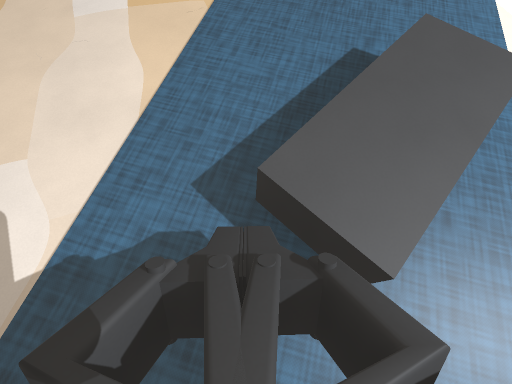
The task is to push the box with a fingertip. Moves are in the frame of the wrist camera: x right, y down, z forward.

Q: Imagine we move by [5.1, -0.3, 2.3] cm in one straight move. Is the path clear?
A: No

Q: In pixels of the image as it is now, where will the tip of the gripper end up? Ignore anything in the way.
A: [363, 231]
